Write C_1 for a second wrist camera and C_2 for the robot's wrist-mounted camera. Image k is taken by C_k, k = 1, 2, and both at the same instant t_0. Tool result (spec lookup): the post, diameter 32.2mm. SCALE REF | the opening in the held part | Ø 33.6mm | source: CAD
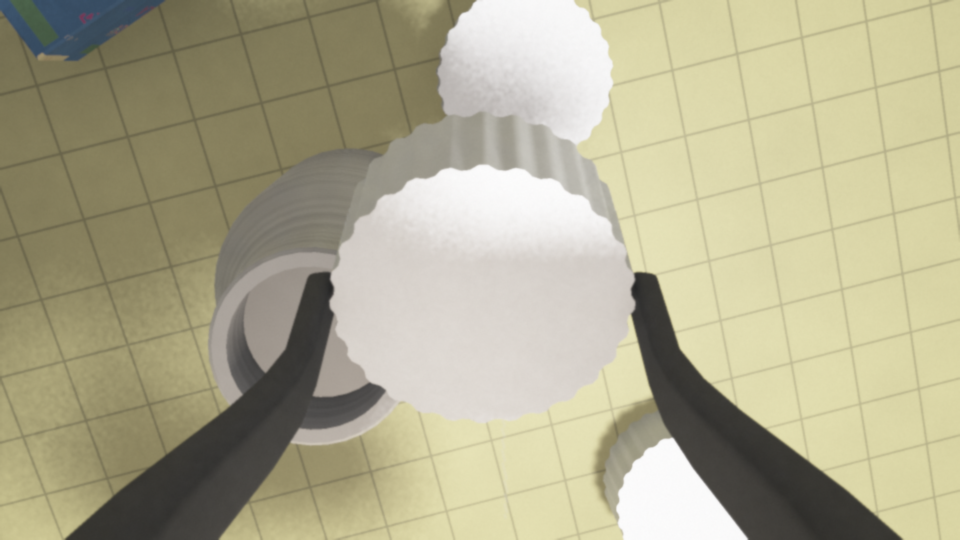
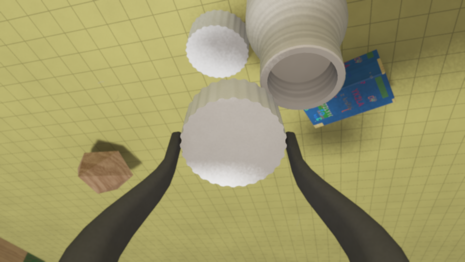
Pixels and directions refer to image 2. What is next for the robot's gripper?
Tilt the held part's rear end 5.1° to the left and 18.1° further from the camera, pivoting on its leading end. Shift the held part 27.2 mm to the right and 16.1 mm nearer to the camera. Then push it straight on.
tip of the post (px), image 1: (312, 349)
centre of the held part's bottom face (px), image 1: (482, 239)
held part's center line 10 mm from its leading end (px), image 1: (482, 275)
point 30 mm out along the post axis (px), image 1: (286, 423)
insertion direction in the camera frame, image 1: [-0.07, -0.22, 0.97]
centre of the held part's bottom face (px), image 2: (233, 122)
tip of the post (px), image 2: (301, 81)
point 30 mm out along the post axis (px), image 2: (308, 142)
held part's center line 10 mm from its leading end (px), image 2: (233, 135)
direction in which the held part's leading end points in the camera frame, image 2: [0.00, -0.51, 0.86]
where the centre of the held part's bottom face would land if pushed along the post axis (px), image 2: (234, 111)
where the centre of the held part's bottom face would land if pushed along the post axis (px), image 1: (479, 231)

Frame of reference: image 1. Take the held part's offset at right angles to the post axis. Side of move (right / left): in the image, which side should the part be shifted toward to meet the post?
Left

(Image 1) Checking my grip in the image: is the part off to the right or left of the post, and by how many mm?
Right, 25.8 mm
